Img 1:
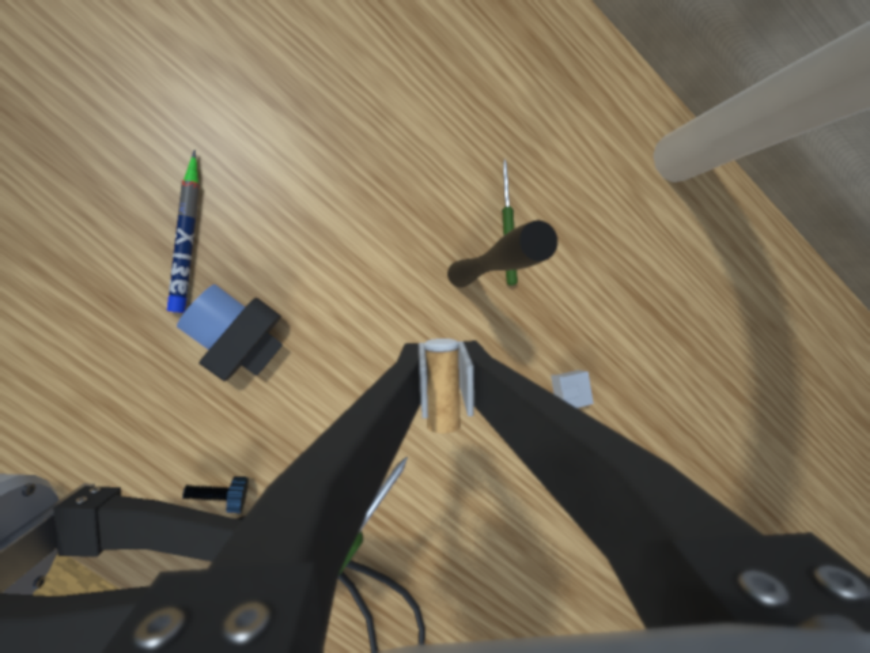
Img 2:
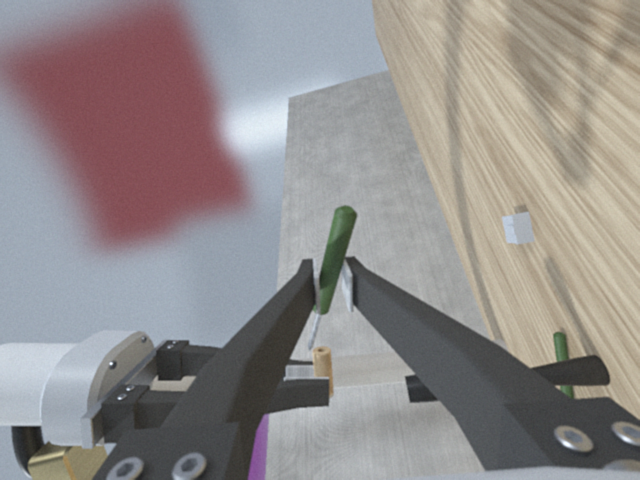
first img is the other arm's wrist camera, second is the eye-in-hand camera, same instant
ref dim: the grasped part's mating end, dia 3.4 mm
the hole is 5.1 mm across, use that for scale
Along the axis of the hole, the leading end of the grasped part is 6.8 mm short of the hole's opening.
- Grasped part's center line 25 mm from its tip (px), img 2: (315, 325)
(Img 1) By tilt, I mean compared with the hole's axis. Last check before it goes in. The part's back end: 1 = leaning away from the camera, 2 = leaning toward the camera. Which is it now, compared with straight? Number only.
1
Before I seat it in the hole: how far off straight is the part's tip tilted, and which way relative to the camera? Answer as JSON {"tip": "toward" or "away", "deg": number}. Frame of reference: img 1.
{"tip": "toward", "deg": 14}
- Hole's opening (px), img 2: (321, 350)
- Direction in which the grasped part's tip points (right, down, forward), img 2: [-0.17, 0.76, 0.63]
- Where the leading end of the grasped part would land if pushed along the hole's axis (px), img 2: (309, 361)
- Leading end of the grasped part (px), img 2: (309, 350)
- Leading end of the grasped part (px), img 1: (407, 456)
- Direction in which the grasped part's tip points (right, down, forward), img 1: [0.51, -0.80, -0.32]
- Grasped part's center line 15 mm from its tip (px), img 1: (385, 487)
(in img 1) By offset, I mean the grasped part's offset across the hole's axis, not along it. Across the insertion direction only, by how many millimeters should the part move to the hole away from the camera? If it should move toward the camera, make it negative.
+7.4 mm
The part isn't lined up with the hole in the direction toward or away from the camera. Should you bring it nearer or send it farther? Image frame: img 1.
Farther
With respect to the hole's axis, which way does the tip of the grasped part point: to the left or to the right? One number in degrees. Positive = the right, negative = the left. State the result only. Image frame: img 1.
32
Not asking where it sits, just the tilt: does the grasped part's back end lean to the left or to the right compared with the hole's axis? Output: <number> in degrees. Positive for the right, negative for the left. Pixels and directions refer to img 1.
-32
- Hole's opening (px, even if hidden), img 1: (443, 427)
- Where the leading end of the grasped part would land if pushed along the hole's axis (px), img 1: (406, 437)
